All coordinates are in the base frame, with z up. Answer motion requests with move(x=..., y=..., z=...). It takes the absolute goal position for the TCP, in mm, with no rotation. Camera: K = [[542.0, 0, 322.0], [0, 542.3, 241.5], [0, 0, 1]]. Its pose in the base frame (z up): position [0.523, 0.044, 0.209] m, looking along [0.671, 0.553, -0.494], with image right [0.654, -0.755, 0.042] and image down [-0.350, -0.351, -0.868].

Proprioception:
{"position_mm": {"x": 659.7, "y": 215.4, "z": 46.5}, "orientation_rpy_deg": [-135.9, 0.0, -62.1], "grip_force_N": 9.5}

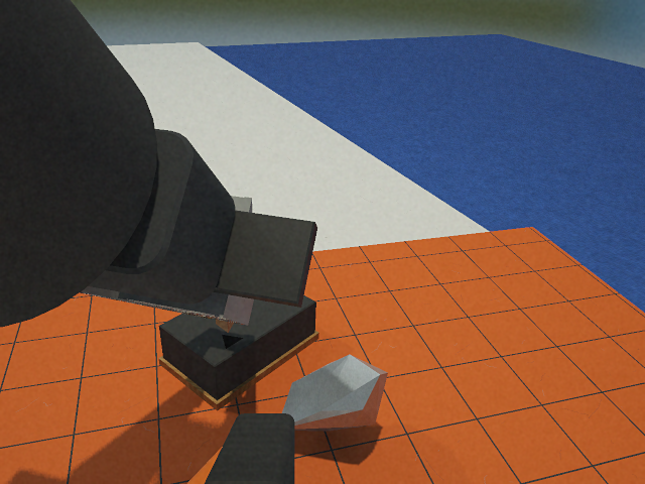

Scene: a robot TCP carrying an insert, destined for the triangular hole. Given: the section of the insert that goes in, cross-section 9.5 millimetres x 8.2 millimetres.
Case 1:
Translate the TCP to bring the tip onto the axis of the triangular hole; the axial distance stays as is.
move(x=661.7, y=215.3, z=46.5)
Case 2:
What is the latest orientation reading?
[-135.9, 0.0, -62.1]
